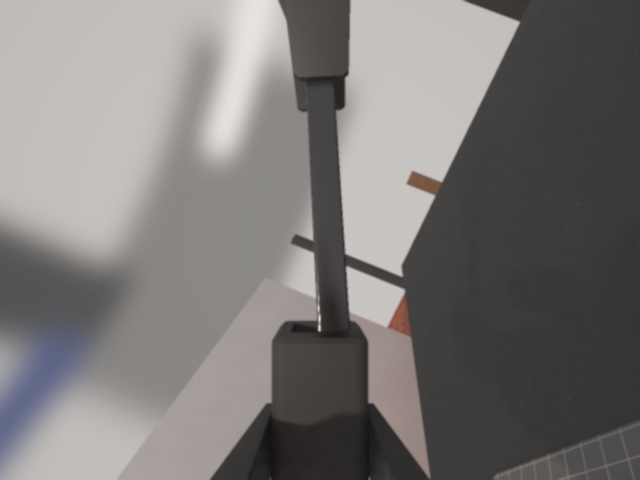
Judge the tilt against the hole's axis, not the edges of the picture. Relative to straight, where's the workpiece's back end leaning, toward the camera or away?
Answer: It's leaning away from the camera.

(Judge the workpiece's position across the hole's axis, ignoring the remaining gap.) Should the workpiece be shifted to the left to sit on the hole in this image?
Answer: Yes

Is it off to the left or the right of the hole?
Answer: right

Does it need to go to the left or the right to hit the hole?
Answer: left

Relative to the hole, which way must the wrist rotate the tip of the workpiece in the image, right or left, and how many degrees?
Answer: Left, 3 degrees

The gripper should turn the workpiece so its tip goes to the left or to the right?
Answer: So the tip goes to the left.

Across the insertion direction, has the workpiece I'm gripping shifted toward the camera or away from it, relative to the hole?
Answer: It has shifted toward the camera.
